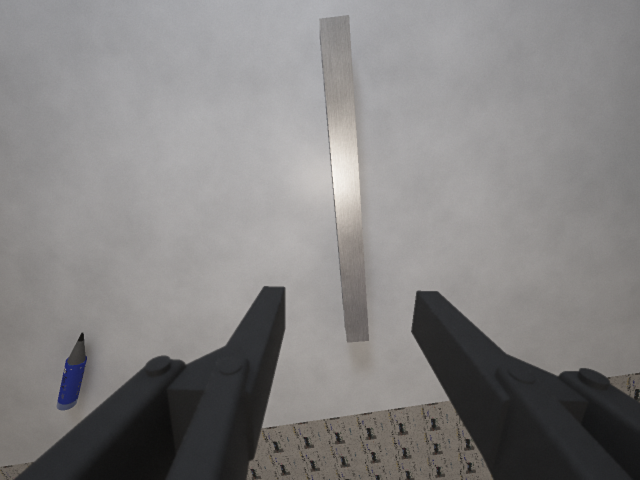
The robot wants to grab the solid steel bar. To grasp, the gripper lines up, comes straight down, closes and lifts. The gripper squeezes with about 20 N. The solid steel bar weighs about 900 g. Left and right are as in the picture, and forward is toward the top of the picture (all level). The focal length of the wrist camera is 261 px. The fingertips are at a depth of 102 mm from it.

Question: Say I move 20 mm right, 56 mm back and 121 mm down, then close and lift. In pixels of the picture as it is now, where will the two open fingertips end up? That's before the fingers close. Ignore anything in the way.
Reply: (328, 296) and (384, 298)

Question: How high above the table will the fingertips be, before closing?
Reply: 13 mm

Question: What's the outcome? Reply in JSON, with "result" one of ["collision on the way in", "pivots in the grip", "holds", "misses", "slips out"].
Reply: {"result": "pivots in the grip"}

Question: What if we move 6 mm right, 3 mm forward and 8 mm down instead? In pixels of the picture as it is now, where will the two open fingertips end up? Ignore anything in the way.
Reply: (302, 292) and (421, 296)

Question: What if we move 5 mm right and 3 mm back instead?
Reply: (299, 315) and (426, 318)

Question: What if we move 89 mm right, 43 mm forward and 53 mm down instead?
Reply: (460, 189) and (552, 191)

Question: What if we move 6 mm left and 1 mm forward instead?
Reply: (269, 306) and (397, 310)
